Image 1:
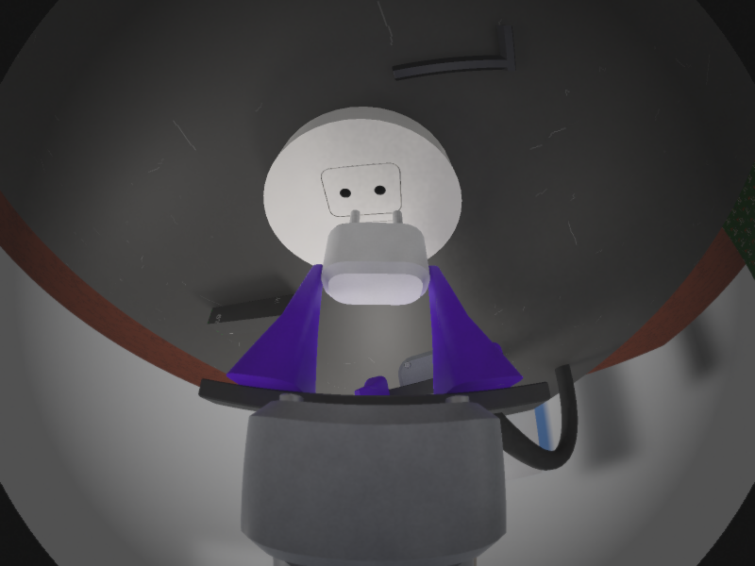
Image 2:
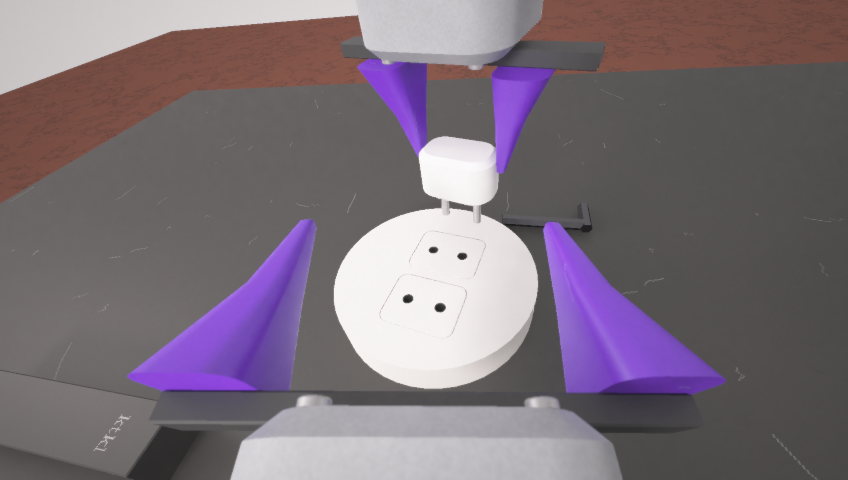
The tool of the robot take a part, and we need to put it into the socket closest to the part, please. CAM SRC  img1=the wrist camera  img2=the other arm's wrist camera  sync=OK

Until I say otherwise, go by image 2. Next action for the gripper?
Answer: Turn the part 6° counterclockwise, as seen from its back end. Move the part 9 mm left and 2 mm closer to the camera. Then push it straight in.
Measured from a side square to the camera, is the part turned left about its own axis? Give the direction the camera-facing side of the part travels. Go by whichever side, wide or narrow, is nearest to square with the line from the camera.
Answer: yes
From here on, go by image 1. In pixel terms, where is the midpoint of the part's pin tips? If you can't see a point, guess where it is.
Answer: (376, 212)
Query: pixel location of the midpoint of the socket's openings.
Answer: (362, 191)
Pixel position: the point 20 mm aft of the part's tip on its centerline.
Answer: (375, 243)
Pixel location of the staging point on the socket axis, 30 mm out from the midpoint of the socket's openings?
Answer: (359, 227)
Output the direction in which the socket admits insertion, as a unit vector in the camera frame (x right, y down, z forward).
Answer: [0.00, -0.81, 0.59]
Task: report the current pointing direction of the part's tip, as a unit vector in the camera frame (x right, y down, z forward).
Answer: [0.00, -0.81, 0.59]
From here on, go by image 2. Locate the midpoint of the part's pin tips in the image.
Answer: (461, 217)
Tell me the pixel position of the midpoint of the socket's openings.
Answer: (447, 253)
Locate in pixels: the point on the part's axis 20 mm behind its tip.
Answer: (459, 188)
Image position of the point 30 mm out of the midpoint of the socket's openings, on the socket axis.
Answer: (444, 216)
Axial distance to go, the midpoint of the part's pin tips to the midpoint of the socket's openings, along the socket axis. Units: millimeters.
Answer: 26 mm
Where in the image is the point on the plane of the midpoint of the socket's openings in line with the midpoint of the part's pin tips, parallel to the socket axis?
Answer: (462, 249)
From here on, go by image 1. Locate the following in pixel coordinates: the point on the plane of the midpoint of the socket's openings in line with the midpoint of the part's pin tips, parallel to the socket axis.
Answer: (376, 182)
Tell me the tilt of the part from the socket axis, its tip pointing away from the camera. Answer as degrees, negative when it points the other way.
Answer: 0
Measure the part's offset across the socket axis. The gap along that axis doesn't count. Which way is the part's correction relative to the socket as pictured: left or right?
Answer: Left
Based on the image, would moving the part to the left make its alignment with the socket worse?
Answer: No
